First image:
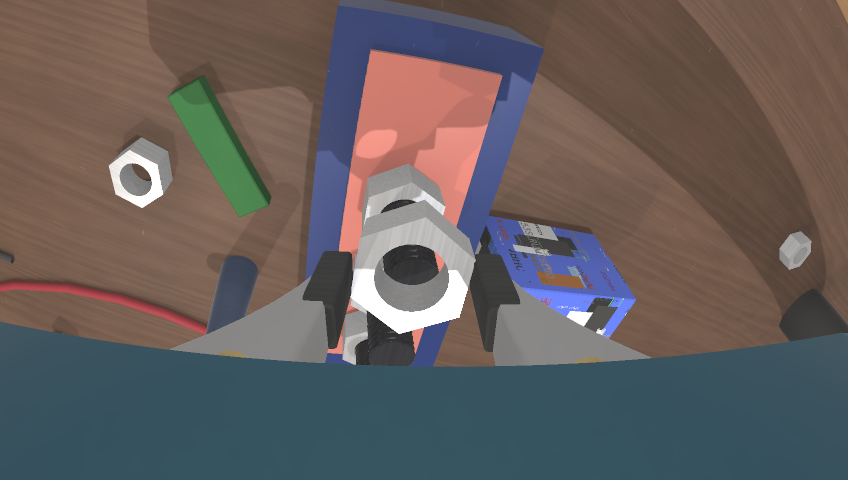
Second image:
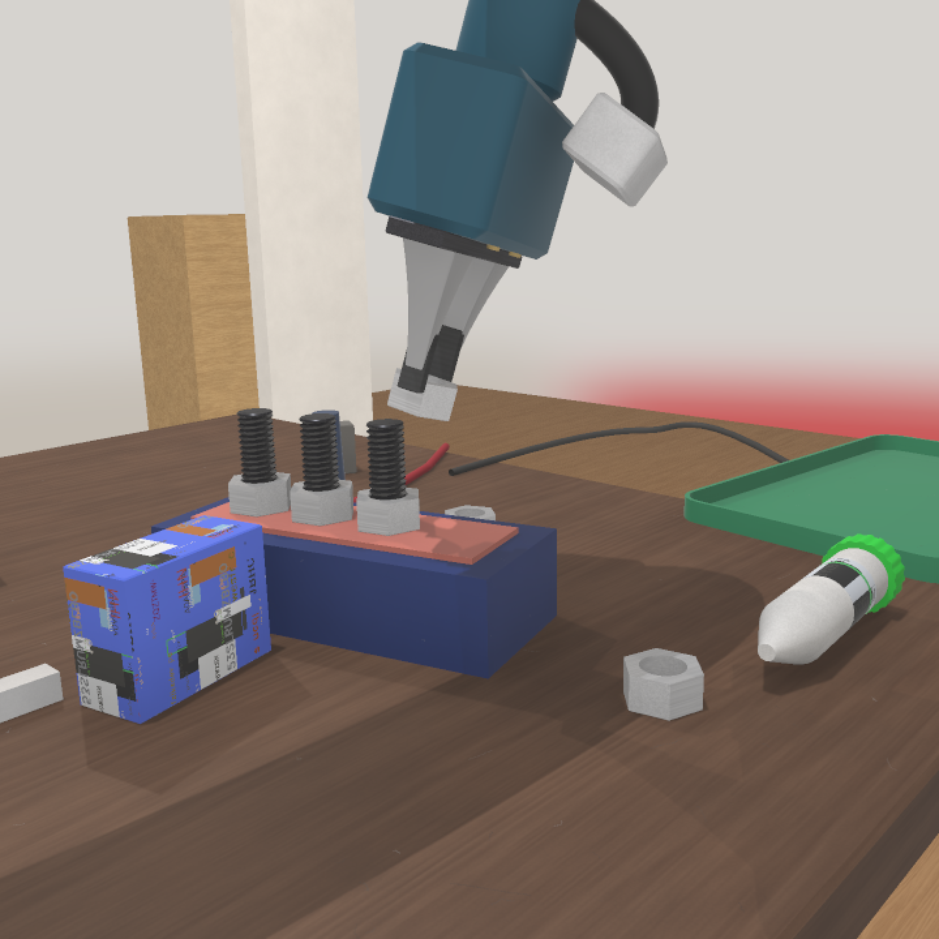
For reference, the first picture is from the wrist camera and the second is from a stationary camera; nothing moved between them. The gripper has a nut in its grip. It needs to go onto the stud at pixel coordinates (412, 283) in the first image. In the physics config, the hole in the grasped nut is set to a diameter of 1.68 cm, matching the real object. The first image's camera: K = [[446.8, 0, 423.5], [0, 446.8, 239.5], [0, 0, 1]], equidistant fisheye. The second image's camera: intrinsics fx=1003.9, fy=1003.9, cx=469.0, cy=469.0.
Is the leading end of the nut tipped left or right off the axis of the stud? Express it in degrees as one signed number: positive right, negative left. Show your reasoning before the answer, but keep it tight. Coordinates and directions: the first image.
Leading end at [412, 255]
10 mm back along its center line: [411, 272]
If it were straight, that would be at [416, 282]
The difference has a component of 3.2 px left
At about 4.33 px/mm, that's 3.2 / 4.33 = 0.7 mm
Its back end leans asin(0.7 / 10) = 4° that way, so its leading end points right
Answer: 4

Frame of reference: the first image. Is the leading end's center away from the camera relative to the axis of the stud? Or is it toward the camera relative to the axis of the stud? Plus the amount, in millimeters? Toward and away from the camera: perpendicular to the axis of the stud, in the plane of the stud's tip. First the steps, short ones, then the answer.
The first image: leading end at [412, 255], stud at [412, 283]
The second image: leading end at [418, 410], stud at [385, 422]
Let g be the gap along the axis, d the offset away from the first image's camera, and s the offset to the right in the first image
s ≈ 0.9 mm
In the first image it looks -6.9 mm out along the axis: 0.68 g + 0.74 d = -6.9
In the second image it looks 4.3 mm out along the axis: 0.98 g + 0.05 d - 0.19 s = 4.3
Solving: g = 5.3 mm, d = -14.2 mm
Answer: 14.2 mm toward

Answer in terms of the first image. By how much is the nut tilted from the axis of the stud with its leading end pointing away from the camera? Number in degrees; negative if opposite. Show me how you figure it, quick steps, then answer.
If it were straight, the nut would be seen about 39° from end-on
It's seen about 23° from end-on
Its back end leans 39 - 23 = 16° toward the camera, so its leading end points away from the camera
Answer: 16
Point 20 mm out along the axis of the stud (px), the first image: [421, 337]
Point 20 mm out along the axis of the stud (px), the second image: [383, 374]
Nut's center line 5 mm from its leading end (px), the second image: [421, 398]
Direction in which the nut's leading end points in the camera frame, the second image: [-0.27, 0.94, 0.21]
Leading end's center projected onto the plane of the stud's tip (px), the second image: [418, 423]
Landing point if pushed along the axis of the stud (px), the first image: [410, 242]
